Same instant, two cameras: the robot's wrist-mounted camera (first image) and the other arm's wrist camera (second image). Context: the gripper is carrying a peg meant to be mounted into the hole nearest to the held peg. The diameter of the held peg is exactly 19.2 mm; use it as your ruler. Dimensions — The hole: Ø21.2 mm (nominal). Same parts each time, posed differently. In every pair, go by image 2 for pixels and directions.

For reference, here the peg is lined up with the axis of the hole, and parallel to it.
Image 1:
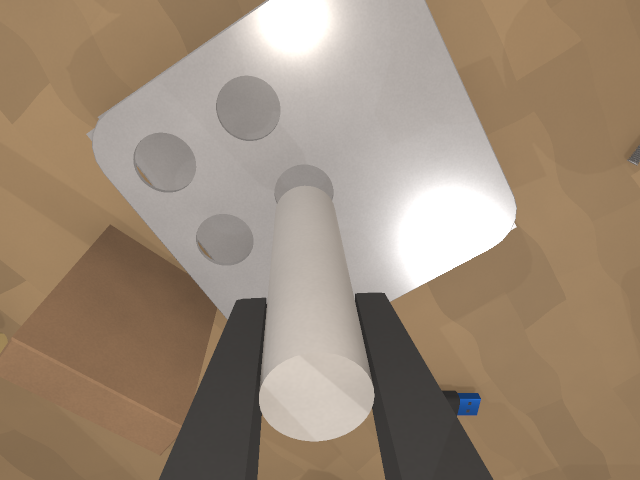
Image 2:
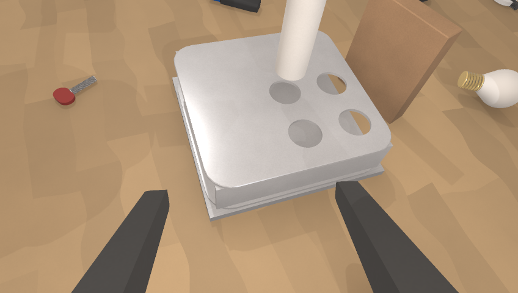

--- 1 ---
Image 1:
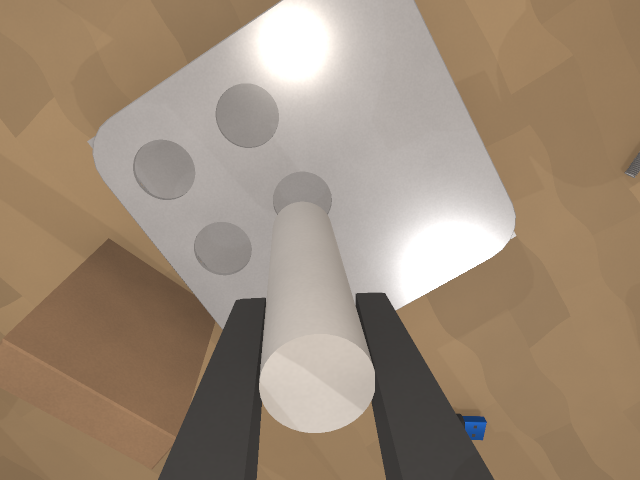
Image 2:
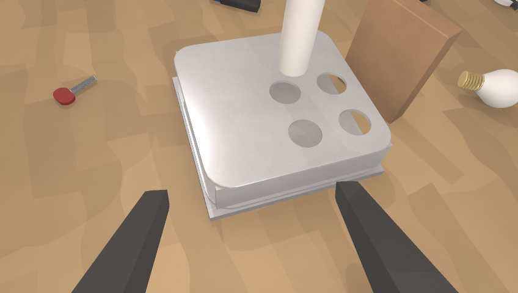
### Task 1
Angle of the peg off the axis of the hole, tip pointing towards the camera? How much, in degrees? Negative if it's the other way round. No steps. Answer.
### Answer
-1
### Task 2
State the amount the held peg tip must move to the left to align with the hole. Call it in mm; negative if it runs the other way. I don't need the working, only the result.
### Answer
0
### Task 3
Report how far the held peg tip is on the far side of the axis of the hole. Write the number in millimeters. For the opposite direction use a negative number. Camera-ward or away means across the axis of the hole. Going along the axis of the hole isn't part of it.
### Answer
+5

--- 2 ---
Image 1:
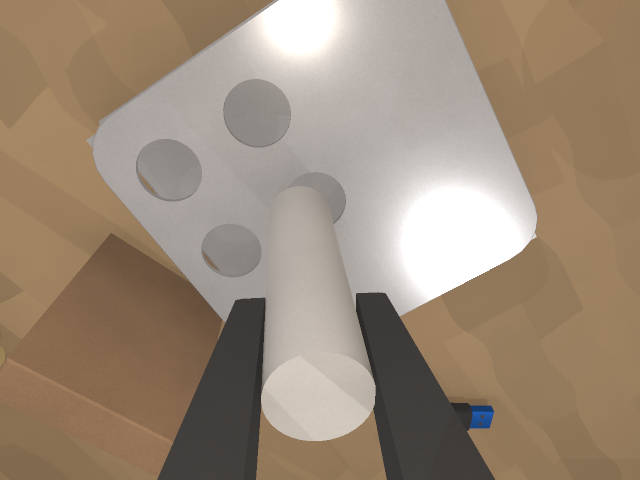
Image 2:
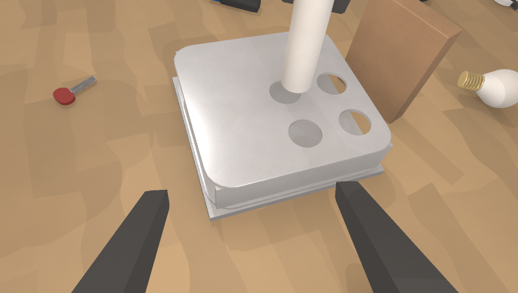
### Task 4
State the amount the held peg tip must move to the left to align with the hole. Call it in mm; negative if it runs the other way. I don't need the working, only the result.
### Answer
+5
